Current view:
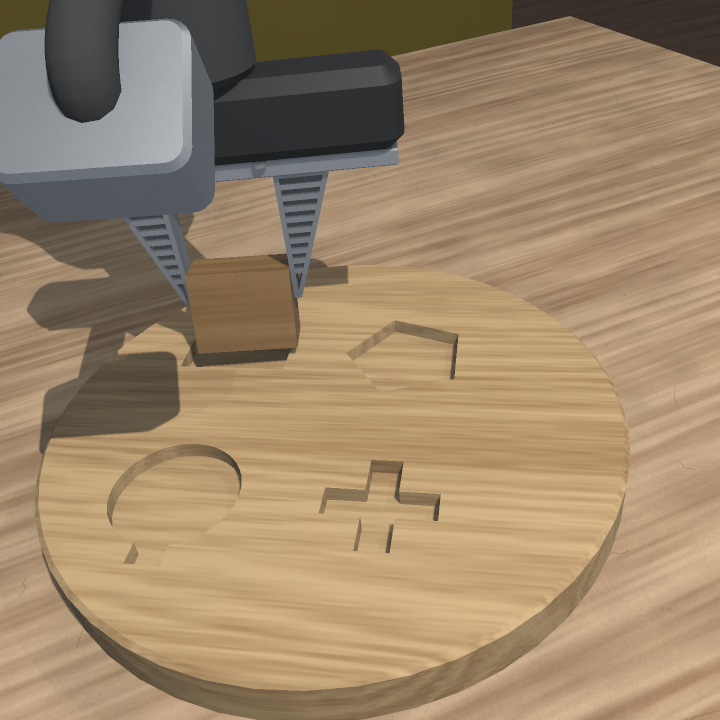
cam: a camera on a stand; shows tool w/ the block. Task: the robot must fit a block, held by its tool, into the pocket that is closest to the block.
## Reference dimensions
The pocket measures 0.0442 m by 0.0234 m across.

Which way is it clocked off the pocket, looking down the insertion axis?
Counterclockwise
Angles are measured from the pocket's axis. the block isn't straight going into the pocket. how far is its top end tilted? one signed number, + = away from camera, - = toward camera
+10°
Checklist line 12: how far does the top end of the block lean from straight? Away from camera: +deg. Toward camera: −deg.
10°
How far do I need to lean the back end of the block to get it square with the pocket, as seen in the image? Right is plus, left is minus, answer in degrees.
-4°
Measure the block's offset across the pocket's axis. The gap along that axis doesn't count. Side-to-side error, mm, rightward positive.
5.8 mm
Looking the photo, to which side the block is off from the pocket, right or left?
Right
